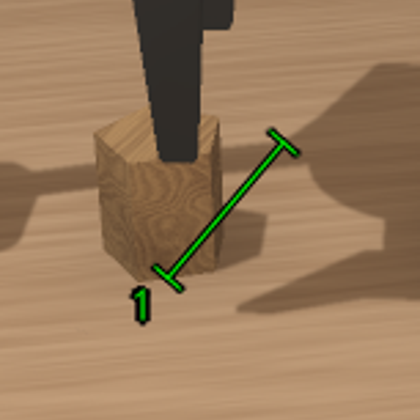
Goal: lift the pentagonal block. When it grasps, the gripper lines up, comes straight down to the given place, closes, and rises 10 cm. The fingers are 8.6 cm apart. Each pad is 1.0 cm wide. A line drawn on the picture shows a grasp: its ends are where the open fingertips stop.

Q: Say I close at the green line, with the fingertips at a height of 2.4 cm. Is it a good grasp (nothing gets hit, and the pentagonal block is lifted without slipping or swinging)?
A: No
